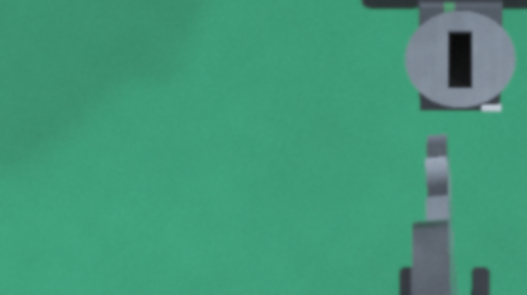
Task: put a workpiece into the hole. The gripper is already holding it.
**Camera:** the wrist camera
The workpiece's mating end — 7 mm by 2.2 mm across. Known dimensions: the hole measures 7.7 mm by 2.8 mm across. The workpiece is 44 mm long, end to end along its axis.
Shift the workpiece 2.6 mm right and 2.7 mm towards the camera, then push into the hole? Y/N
No. Twist the workpiece 5° clockwise, as seen from its tail end. Then make that move, and slide it straight in.
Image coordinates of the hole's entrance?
[460, 59]
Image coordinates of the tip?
[438, 143]
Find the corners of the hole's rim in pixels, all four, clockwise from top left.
[448, 30], [472, 30], [472, 87], [448, 87]
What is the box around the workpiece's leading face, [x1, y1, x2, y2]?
[427, 134, 448, 152]
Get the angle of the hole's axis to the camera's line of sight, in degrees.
31°
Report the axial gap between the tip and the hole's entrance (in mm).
12.8 mm
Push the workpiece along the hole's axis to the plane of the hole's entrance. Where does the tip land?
[438, 79]
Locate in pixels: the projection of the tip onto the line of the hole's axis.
[461, 121]
